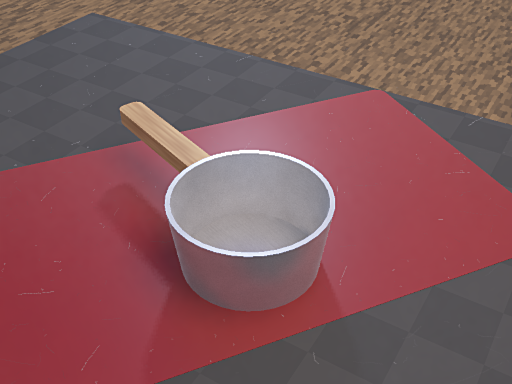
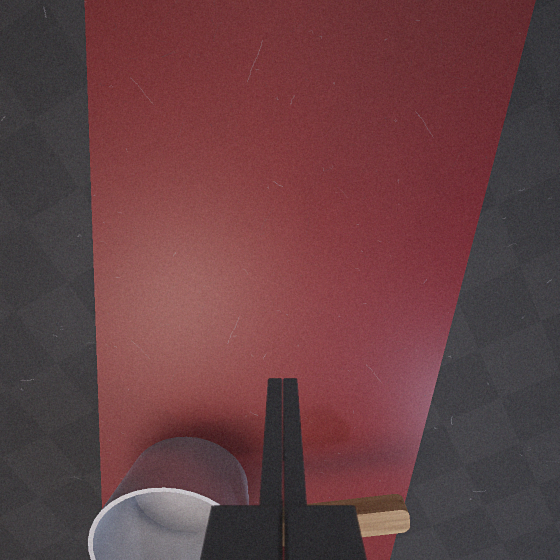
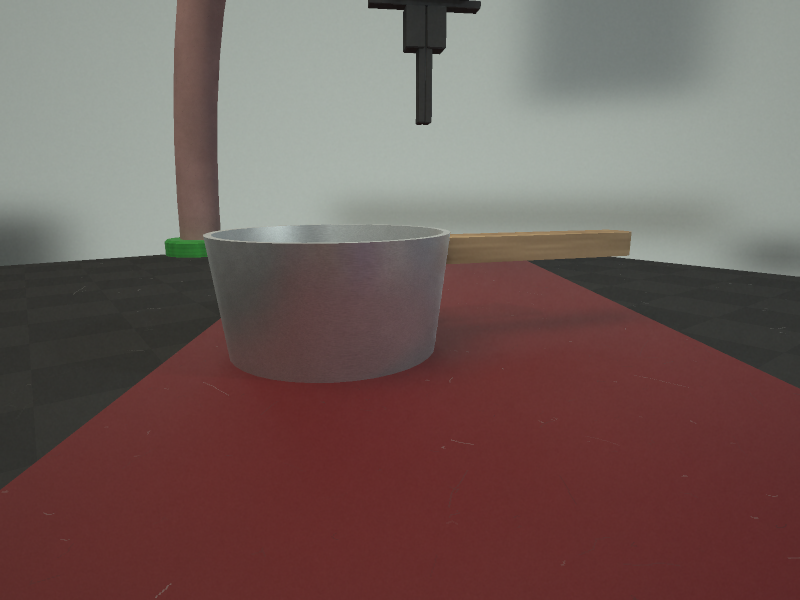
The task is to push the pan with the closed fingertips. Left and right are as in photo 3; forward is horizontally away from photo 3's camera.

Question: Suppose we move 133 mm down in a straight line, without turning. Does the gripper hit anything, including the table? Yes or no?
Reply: No
